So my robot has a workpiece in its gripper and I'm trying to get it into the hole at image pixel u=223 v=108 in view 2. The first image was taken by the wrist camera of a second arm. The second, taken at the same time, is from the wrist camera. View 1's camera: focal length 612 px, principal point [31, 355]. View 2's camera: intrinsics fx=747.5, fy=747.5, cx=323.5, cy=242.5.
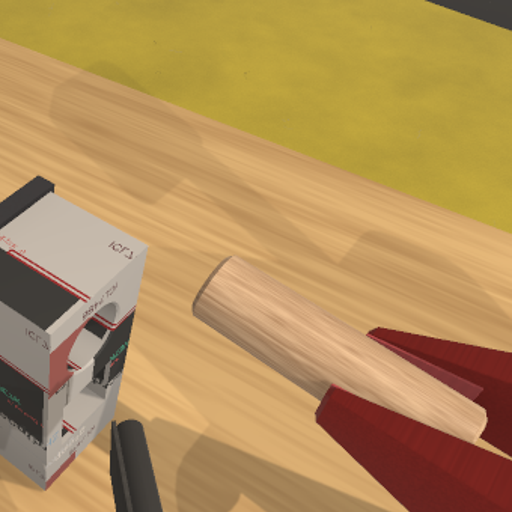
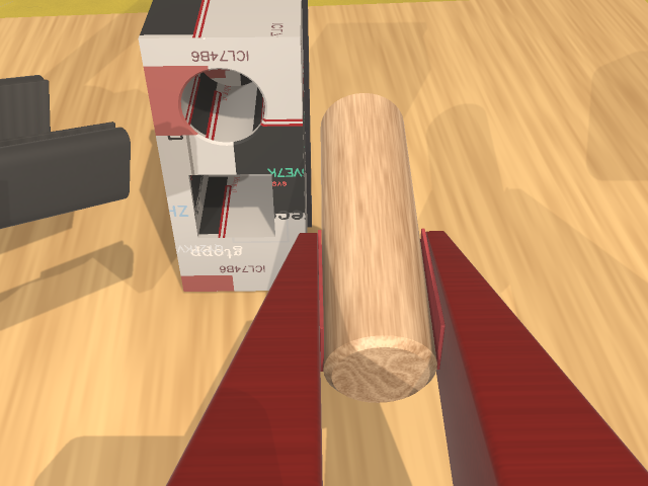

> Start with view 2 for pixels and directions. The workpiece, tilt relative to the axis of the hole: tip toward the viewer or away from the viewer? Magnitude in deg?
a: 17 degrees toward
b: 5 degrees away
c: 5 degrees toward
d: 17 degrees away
c
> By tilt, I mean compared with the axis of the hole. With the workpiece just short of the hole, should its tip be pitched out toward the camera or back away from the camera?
Back away from the camera
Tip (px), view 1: [210, 283]
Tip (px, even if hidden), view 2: [361, 124]
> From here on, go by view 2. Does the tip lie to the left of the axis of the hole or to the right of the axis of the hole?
Right
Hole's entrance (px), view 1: [93, 339]
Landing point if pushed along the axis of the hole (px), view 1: [169, 260]
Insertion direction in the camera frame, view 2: [-0.01, -0.66, 0.75]
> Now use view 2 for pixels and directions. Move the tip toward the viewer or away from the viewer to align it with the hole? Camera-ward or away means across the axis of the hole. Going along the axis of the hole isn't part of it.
Away
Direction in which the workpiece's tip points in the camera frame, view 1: [-0.75, -0.58, 0.32]
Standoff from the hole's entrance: 12 mm
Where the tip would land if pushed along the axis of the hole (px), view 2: [359, 95]
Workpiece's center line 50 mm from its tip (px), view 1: [399, 405]
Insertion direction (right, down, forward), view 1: [-0.75, -0.53, 0.39]
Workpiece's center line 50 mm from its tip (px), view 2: [375, 307]
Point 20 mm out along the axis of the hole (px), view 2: [214, 158]
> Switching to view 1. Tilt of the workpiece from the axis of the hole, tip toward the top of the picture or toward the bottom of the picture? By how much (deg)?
Up, 3 degrees
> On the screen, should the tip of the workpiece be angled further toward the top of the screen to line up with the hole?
No
